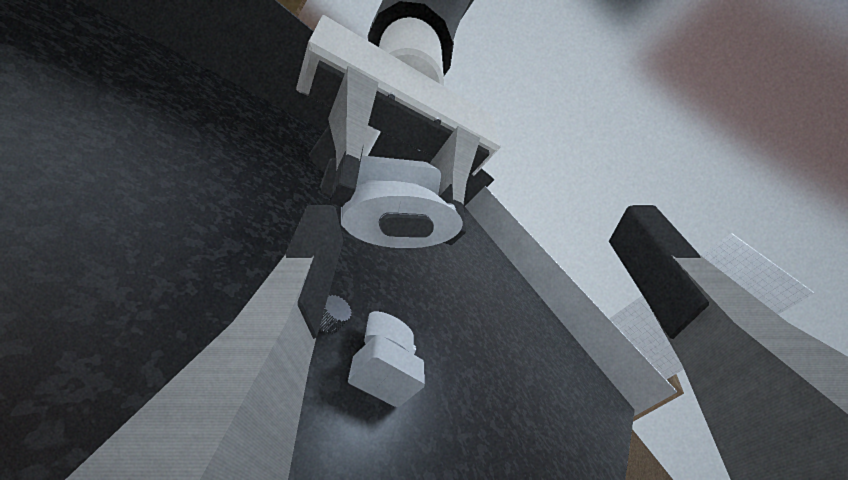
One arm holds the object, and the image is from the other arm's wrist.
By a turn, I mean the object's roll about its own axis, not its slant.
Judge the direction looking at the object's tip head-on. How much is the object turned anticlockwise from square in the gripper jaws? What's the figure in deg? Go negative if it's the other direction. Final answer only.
18
